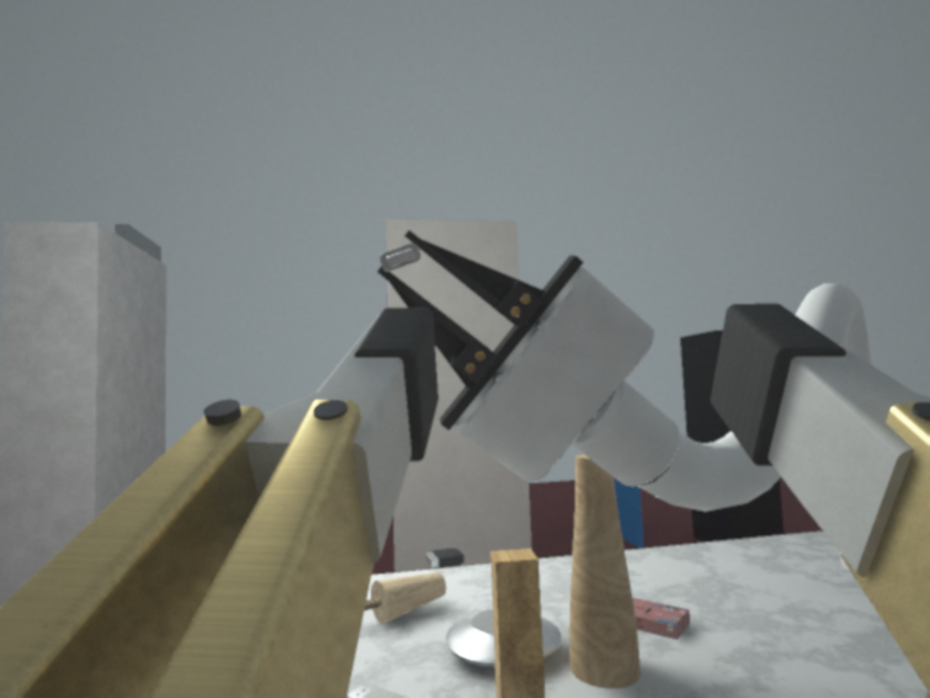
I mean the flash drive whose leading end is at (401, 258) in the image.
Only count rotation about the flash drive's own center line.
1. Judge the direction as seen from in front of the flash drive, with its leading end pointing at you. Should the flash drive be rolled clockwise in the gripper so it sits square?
no

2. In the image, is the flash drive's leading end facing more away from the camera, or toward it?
toward

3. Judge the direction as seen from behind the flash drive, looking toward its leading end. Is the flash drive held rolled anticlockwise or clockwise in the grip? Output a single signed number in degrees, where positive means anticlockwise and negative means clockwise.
32
